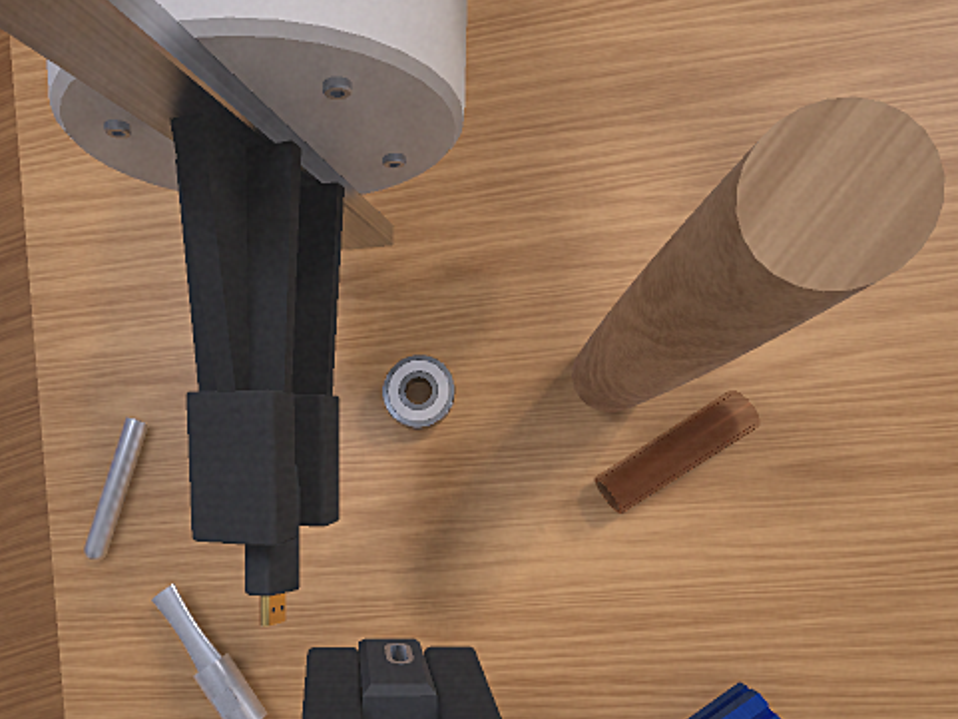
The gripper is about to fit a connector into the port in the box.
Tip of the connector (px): [273, 623]
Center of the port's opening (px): [398, 653]
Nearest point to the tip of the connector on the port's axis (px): [399, 639]
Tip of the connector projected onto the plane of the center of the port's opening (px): [273, 635]

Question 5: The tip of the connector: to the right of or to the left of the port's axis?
Left

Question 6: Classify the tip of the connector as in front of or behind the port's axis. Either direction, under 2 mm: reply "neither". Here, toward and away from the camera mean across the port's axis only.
Behind

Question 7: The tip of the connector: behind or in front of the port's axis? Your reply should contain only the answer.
Behind

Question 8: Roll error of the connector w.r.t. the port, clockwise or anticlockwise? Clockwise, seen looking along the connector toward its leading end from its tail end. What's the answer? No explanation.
Clockwise

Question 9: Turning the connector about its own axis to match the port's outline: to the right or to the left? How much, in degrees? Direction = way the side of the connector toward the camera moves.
29° right

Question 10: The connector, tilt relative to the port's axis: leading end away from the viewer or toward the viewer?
Toward

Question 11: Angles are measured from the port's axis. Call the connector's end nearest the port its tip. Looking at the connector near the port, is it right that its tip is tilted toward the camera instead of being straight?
Yes

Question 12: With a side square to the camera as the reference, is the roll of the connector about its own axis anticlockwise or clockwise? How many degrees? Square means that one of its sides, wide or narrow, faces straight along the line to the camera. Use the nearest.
35° clockwise
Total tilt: 9°
